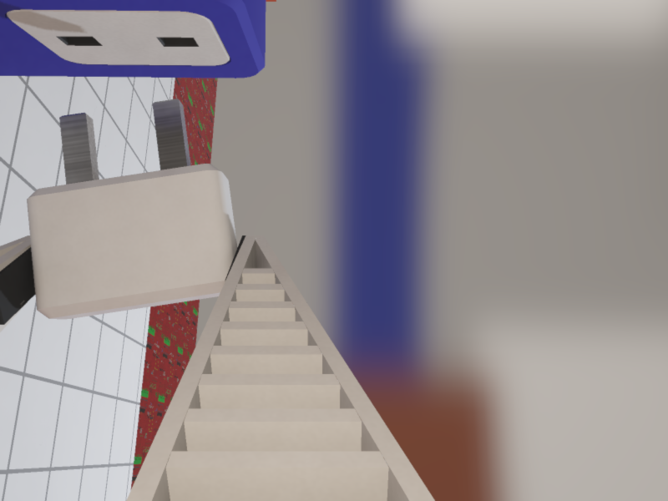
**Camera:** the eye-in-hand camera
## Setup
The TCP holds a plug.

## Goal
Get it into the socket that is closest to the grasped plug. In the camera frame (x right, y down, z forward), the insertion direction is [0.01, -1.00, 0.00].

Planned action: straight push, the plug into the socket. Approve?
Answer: No. Swing the plug's back end 7° to the left and 9° away from the viewer, pivoting on its tip. Shift the plug 1.4 mm to the right and 9.9 mm toward the viewer. Then slide it straight in.
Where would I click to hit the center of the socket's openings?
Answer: (128, 41)
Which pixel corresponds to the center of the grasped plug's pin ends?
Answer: (121, 109)
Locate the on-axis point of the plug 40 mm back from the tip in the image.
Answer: (140, 275)
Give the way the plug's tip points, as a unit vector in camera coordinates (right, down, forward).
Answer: [-0.15, -0.98, 0.12]
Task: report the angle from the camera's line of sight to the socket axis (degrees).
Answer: 71°
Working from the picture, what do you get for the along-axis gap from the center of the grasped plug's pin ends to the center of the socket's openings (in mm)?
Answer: 13.0 mm
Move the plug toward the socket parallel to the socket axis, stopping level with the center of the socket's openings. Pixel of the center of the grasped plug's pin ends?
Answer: (122, 55)
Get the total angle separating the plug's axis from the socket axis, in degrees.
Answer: 11°
